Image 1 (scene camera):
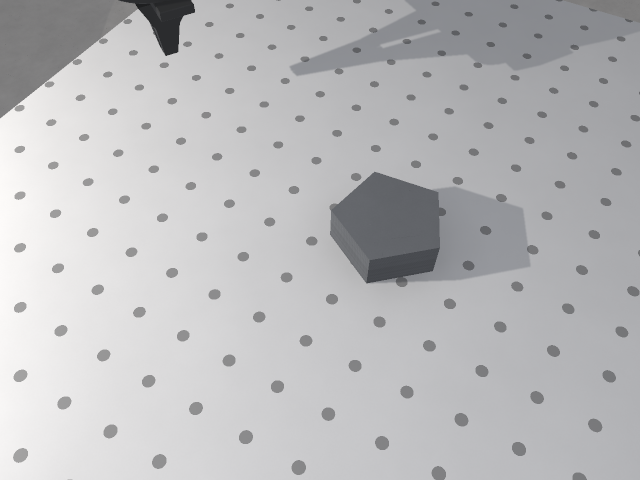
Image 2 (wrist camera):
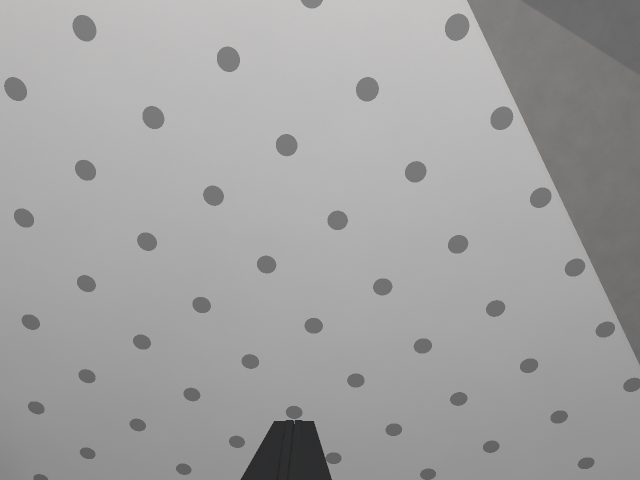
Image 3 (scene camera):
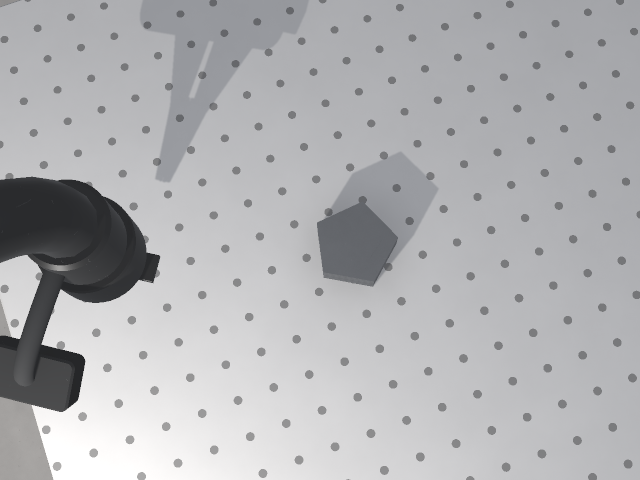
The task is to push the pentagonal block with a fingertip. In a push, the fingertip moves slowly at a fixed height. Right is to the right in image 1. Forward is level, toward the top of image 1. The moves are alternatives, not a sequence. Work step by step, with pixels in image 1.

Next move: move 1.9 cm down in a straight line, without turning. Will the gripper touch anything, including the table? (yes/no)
Path of the gripper's tip: (169, 50) to (174, 72)
Height above the table: 4.5 cm to 2.7 cm
Nothing is in the way.
Answer: no

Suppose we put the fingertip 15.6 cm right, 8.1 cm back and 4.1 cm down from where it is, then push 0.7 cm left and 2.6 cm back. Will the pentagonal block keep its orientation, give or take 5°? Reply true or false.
Center of mass: (388, 227)
Path: (400, 182) to (392, 212)
The line of the push goes through the center of mass.
That leaves almost no lever to turn it.
Answer: true

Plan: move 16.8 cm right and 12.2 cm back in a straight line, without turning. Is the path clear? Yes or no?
Path of the gripper's tip: (169, 50) to (435, 189)
Height above the table: 4.5 cm to 4.5 cm
Nothing is in the way.
Answer: Yes

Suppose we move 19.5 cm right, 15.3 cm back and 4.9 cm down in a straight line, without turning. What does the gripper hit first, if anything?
Path of the gripper's tip: (169, 50) to (473, 281)
Height above the table: 4.5 cm to -0.3 cm
After 15.7 cm, a finger hits the pentagonal block at (363, 182).
Answer: The pentagonal block

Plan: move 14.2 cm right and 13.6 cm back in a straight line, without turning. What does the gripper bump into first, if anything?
Path of the gripper's tip: (169, 50) to (390, 207)
Height above the table: 4.5 cm to 4.5 cm
Nothing is in the way.
Answer: Nothing
